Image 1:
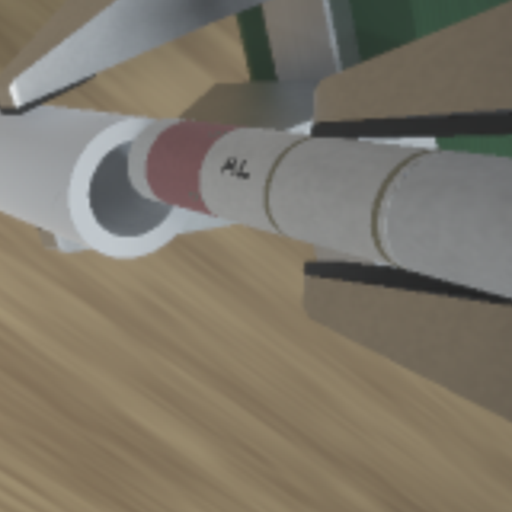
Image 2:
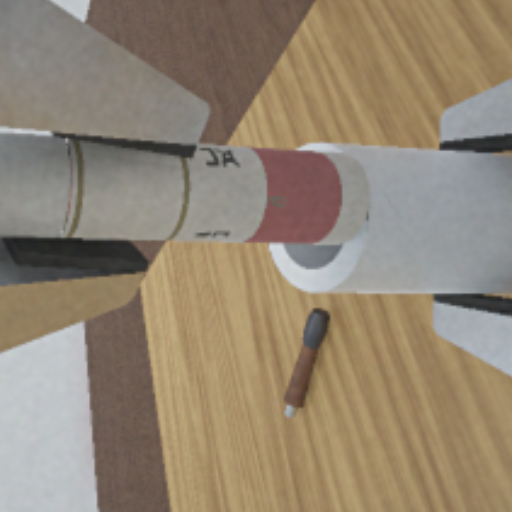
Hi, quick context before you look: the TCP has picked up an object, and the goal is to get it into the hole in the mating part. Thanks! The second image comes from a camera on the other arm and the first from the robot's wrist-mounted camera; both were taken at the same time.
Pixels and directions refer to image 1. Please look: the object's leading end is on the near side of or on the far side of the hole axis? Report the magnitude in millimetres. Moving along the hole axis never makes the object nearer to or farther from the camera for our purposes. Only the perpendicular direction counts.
far side, 3 mm
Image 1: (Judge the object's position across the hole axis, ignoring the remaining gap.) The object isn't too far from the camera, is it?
Yes, it is.
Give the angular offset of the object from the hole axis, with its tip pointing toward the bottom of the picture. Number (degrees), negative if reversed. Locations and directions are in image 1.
0
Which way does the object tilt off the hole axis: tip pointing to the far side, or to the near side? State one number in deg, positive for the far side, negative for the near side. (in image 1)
0
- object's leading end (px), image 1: [162, 159]
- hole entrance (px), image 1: [134, 188]
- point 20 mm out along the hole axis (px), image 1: [267, 224]
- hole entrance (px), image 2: [310, 217]
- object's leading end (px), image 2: [337, 199]
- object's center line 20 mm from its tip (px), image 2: [172, 191]
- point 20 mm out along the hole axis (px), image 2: [156, 211]
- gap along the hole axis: 0 mm
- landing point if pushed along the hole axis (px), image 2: [338, 199]
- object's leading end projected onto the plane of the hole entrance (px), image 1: [161, 159]
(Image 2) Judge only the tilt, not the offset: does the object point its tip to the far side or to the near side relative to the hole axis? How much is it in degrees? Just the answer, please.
0°
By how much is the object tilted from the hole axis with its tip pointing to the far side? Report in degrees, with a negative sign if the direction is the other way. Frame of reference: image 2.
0
